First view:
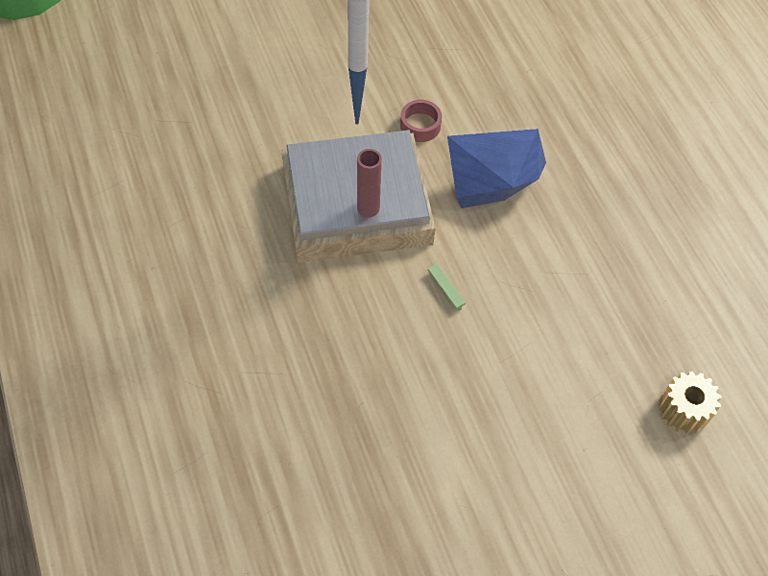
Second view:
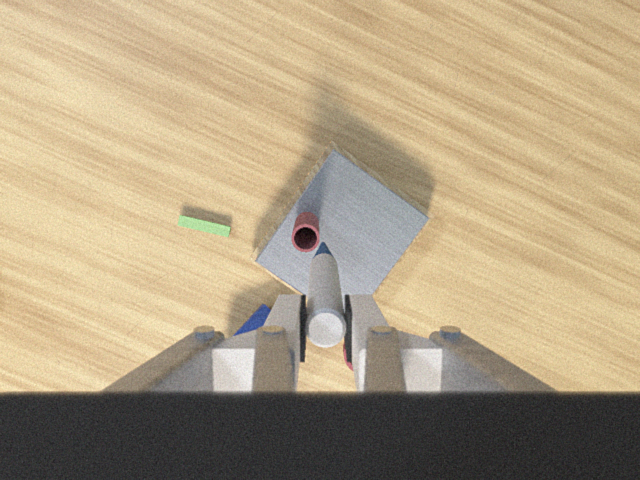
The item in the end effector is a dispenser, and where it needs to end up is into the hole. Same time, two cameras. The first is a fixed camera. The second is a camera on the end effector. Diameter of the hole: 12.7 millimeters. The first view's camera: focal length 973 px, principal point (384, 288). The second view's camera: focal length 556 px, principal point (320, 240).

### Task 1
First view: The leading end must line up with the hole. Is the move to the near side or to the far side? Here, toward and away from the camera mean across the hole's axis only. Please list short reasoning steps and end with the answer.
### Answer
Leading end at (357, 123), hole at (369, 158)
Gap along the axis ≈ 28.5 mm
Pushed straight in, it lands at (356, 151)
Its miss has a component of 6.4 px to the far side
Scale that way ≈ 1.25 px/mm
Offset = 6.4 / 1.25 = 5.1 mm
Answer: near side
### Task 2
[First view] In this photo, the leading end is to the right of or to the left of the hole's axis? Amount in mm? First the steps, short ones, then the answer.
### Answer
Leading end at (357, 123), hole at (369, 158)
Gap along the axis ≈ 28.5 mm
Pushed straight in, it lands at (356, 151)
Its miss has a component of 12.6 px left
Scale that way ≈ 1.57 px/mm
Offset = 12.6 / 1.57 = 8.0 mm
Answer: left, 8.0 mm
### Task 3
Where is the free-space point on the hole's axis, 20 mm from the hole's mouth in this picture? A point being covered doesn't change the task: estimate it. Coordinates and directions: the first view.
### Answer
(369, 138)
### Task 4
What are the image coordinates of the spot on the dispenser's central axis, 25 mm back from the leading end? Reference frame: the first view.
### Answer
(357, 96)
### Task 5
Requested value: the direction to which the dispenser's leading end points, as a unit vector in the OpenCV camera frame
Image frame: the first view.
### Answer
[-0.03, 0.49, 0.87]
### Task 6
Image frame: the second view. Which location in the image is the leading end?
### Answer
(323, 243)
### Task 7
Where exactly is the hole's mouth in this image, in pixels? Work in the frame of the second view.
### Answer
(305, 238)
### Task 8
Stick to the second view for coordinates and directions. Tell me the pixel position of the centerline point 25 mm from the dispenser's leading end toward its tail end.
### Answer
(323, 253)
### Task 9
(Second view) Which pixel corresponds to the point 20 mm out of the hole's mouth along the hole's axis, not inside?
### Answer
(304, 244)
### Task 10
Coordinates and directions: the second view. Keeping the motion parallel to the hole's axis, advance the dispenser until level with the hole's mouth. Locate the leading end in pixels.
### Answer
(322, 234)
